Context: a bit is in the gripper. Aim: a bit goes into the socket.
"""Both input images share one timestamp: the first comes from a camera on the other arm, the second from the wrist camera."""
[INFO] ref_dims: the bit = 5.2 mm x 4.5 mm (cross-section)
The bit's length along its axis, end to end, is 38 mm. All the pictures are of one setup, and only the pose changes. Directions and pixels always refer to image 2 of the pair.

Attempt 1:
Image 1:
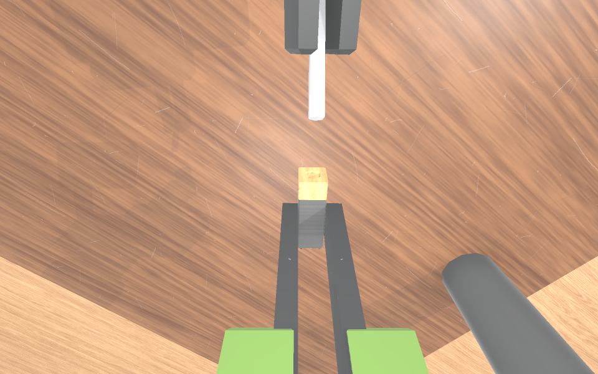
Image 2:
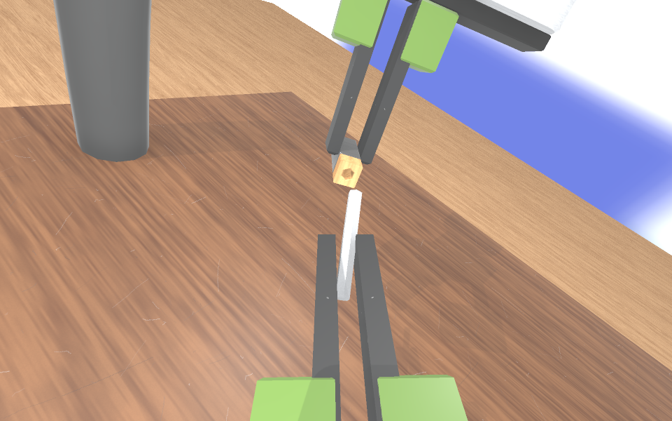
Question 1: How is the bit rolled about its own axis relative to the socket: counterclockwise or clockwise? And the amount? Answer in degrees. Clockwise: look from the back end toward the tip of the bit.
Counterclockwise, 7°
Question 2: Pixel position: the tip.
(355, 192)
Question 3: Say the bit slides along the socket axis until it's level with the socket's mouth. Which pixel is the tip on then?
(350, 166)

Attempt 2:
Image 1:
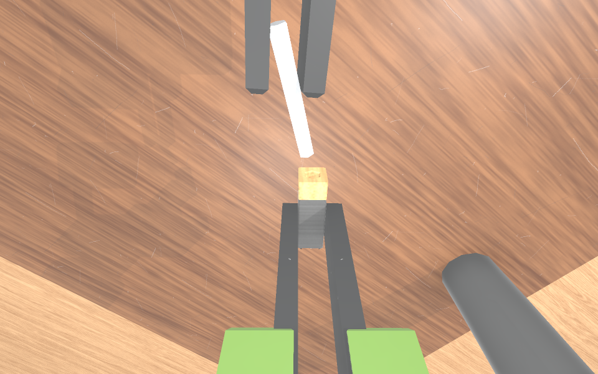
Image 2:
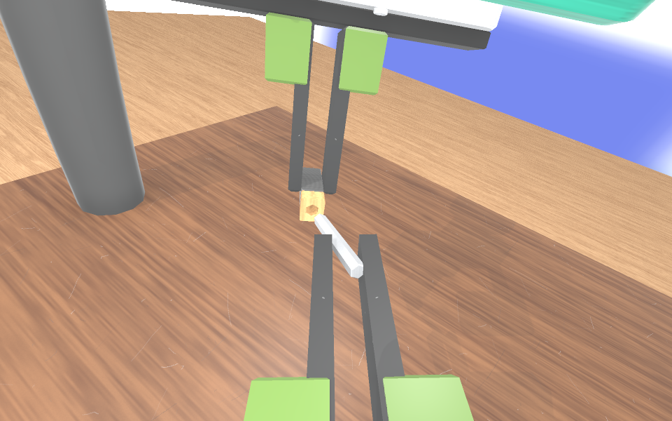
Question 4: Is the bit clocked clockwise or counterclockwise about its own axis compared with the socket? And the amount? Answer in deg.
Counterclockwise, 8°
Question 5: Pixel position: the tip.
(319, 219)
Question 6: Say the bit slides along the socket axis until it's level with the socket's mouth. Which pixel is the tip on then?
(318, 206)

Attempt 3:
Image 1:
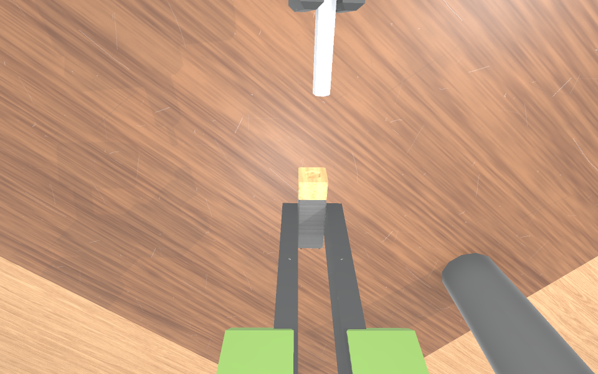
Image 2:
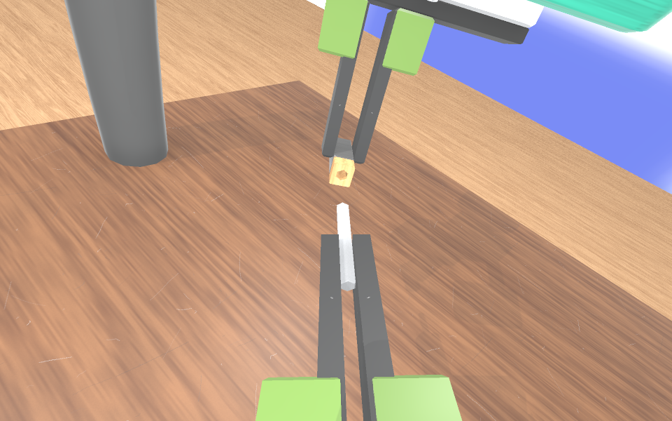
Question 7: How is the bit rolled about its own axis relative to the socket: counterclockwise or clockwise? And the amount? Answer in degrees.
Counterclockwise, 13°
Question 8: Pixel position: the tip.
(342, 207)
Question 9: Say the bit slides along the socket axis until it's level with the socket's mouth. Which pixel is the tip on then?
(340, 171)

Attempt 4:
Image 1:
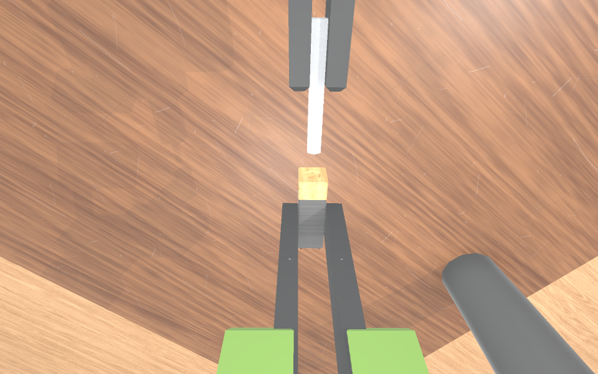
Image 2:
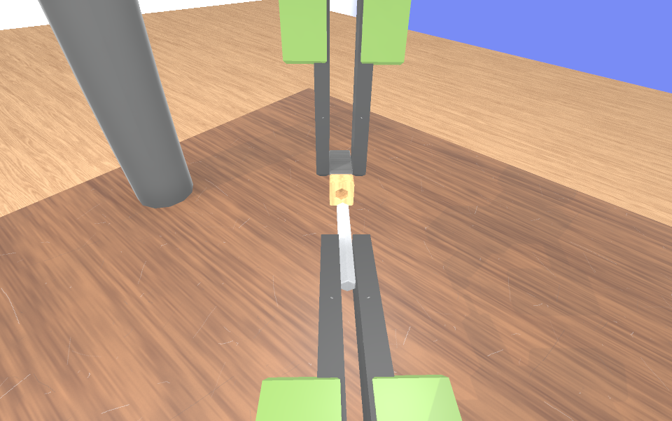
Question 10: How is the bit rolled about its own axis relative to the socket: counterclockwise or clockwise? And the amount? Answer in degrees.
0°
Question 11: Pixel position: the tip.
(342, 207)
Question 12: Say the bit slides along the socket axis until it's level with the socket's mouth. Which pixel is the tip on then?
(341, 194)
